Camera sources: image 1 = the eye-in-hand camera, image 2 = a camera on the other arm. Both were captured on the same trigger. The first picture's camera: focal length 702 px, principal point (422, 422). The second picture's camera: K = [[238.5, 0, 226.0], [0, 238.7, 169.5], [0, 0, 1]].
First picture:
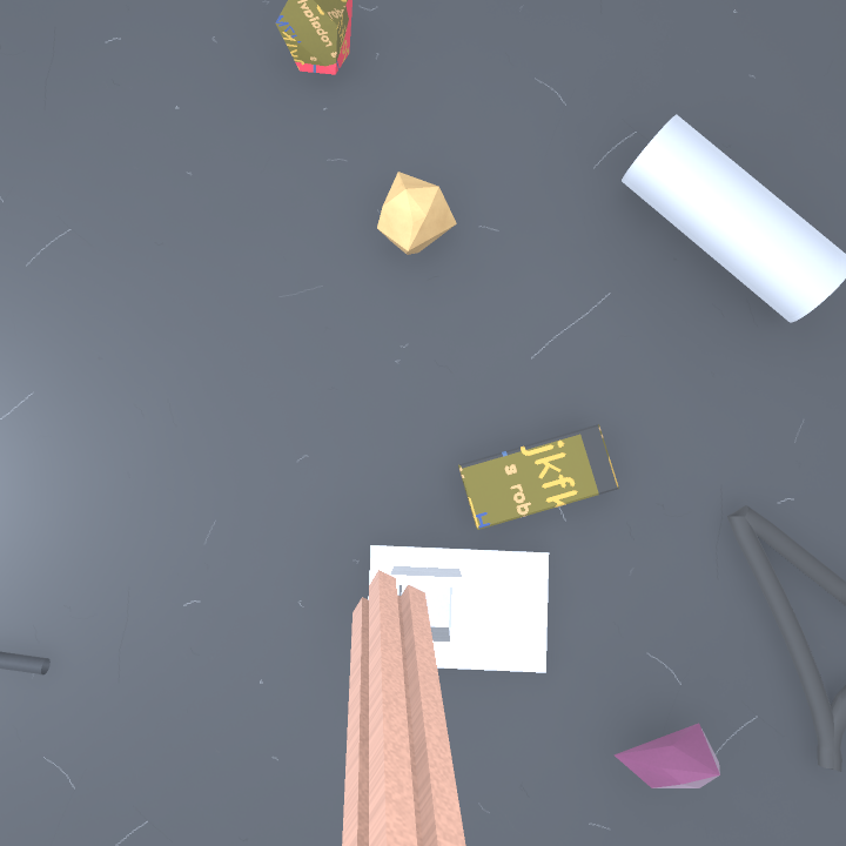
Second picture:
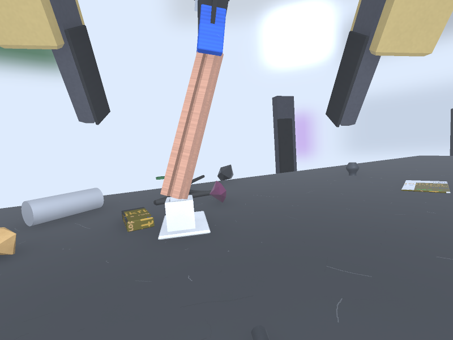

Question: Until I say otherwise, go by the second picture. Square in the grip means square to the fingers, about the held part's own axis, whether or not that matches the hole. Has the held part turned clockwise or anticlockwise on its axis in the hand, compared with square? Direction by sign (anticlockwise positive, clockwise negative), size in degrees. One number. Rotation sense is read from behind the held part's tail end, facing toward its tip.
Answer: -28
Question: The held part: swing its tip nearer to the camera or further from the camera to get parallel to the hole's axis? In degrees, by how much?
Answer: 5 deg further
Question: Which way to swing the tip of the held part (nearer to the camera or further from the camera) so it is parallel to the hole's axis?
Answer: further
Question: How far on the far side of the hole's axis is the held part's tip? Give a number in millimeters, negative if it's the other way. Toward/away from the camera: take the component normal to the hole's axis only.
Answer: -10.0
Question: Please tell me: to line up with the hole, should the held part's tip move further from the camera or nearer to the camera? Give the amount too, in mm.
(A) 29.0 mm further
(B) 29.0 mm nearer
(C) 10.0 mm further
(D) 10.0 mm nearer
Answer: C
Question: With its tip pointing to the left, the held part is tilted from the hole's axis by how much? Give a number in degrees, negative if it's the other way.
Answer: 19
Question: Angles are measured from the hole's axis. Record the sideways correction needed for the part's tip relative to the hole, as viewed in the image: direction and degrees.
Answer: Right, 19°
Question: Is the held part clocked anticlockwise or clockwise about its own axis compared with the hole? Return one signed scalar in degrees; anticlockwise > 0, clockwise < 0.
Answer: -27
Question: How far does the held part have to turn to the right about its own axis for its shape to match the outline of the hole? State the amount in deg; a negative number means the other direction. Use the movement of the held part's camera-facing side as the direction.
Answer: 27
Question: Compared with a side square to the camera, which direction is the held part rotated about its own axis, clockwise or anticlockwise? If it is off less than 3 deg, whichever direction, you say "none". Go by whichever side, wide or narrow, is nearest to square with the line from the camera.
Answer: clockwise
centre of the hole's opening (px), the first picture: (424, 613)
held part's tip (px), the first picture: (388, 602)
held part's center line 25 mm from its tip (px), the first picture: (391, 652)
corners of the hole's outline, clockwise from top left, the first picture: (399, 585), (452, 587), (450, 642), (396, 639)
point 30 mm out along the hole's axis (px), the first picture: (423, 636)
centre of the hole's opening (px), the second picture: (179, 198)
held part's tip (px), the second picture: (174, 196)
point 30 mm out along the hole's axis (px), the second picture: (175, 160)
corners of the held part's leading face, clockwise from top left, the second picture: (160, 194), (170, 194), (187, 199), (178, 199)
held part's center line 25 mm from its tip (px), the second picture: (182, 164)
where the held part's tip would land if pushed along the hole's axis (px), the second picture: (174, 201)
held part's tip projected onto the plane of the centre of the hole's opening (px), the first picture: (389, 600)
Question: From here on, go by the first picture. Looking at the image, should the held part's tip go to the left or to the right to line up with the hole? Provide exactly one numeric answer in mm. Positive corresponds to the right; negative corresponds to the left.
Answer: 10.0
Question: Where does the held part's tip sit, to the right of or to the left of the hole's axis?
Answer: left
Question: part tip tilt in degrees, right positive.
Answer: -5
